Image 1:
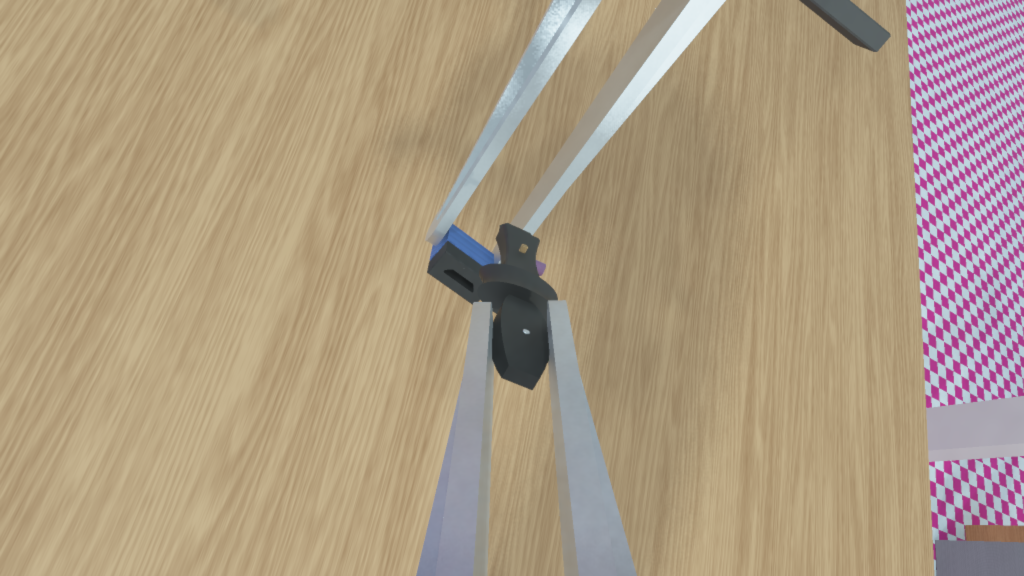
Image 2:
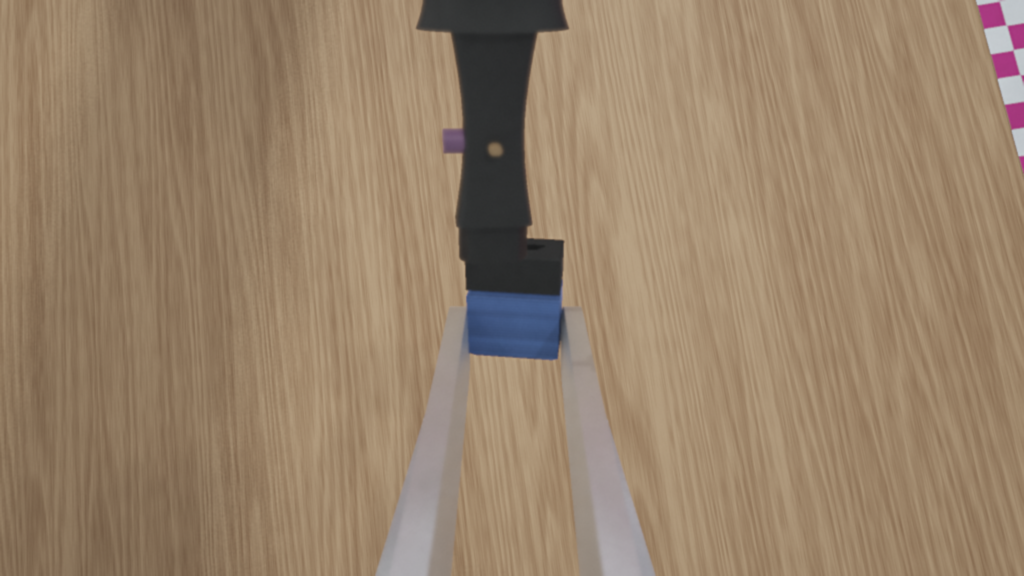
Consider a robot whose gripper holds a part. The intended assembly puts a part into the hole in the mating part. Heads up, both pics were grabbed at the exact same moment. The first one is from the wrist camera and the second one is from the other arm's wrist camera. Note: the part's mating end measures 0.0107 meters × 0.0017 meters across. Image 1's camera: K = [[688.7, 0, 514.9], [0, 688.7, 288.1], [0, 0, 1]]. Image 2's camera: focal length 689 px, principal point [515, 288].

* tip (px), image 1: [517, 230]
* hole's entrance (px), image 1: [460, 279]
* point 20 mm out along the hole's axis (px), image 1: [456, 312]
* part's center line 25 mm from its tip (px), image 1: [518, 269]
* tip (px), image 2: [493, 260]
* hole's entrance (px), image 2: [515, 246]
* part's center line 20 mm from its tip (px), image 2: [493, 134]
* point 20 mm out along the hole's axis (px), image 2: [515, 147]
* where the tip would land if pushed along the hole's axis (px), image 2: [494, 314]
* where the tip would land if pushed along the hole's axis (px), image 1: [516, 217]

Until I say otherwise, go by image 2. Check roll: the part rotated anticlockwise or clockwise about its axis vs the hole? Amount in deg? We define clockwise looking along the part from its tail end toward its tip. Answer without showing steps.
14° anticlockwise

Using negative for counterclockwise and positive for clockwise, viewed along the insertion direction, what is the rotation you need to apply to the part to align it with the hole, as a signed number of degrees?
+14°

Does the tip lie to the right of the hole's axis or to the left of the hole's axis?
left

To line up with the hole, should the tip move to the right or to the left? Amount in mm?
3.9 mm right

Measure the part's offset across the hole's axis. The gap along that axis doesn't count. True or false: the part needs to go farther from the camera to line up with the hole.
True

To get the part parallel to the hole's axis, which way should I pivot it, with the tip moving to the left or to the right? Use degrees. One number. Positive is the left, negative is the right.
-1
